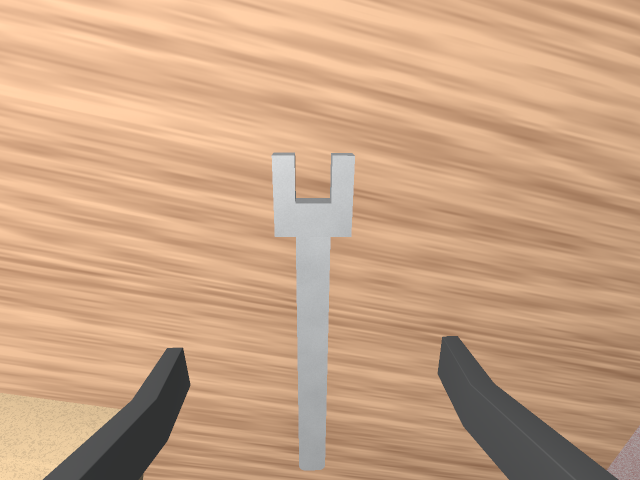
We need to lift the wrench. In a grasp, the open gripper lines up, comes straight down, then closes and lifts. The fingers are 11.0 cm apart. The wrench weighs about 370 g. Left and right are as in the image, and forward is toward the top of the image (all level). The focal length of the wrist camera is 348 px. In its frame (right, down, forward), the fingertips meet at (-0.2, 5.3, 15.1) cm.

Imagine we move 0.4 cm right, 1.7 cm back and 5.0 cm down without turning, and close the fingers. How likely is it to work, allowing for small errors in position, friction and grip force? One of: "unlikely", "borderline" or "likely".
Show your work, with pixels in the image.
Open fingertips: (224, 330) and (411, 322)
Their height above the table: 0.7 cm
Way in: clear.
The fingers overlap it by 0.3 cm from their tips.
Width at the pads: 1.8 cm
Once gripped, the pads press on it head-on.
Weight: about 370 g
Center of mass: (312, 323), 0.1 cm horizontally from the middle of where it's gripped
The pads can hold that.
Answer: likely

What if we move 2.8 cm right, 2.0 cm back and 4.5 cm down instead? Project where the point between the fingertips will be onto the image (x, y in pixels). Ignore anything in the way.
(360, 334)

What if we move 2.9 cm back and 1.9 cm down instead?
(314, 380)

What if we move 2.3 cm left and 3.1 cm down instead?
(269, 320)

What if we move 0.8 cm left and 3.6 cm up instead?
(293, 434)

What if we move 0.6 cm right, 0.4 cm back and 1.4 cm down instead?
(325, 347)

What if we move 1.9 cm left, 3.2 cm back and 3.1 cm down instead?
(278, 369)

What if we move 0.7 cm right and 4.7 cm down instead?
(325, 303)
